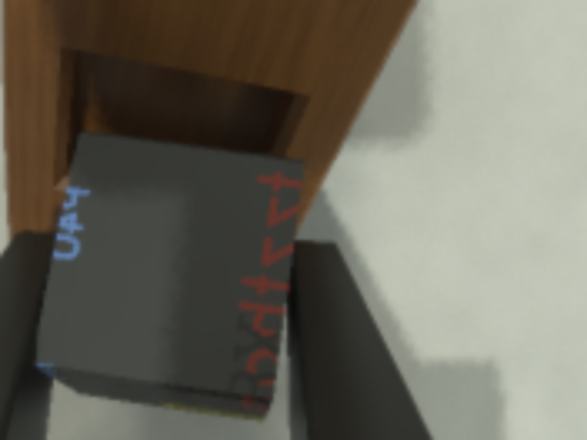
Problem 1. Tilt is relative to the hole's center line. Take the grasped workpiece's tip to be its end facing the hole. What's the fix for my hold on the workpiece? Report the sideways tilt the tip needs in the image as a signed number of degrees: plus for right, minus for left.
-2°

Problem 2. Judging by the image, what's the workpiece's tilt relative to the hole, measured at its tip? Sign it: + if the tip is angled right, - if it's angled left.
2°

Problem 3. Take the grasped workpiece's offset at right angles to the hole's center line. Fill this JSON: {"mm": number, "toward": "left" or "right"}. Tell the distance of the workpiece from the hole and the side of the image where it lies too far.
{"mm": 5.2, "toward": "right"}

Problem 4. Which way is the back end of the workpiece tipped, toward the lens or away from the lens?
Away from the lens

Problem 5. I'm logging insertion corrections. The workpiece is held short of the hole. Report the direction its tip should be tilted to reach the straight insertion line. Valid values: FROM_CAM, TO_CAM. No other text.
FROM_CAM

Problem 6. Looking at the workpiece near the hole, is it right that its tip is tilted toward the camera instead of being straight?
Yes

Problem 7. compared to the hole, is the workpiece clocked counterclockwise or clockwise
counterclockwise
